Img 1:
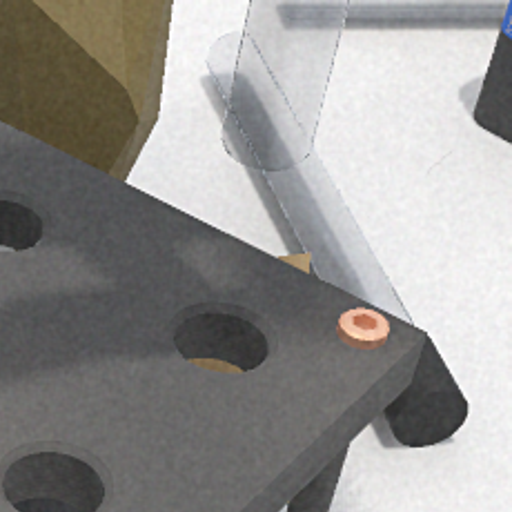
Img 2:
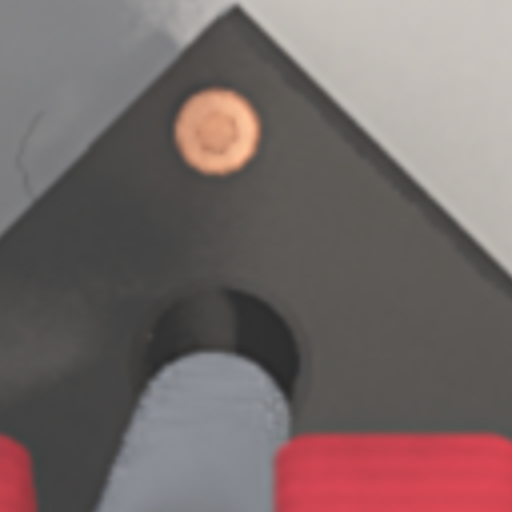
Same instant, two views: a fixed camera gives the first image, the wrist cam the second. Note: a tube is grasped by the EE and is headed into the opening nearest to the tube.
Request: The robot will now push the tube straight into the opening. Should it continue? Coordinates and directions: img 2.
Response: Yes. It's lined up and straight, so slide it straight in.
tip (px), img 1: [264, 147]
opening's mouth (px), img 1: [222, 336]
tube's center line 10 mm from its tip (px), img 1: [284, 63]
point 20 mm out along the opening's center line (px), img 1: [256, 193]
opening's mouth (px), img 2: [220, 367]
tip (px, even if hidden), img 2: [213, 427]
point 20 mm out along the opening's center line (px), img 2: [211, 407]
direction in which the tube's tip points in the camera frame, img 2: [0.00, -0.15, 0.99]
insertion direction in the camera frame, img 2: [0.00, -0.15, 0.99]
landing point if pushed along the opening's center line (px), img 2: [225, 372]
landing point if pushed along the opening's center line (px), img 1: [220, 338]

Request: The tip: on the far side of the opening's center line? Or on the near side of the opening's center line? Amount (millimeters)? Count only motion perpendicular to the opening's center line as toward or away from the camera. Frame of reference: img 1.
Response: near side, 0.4 mm
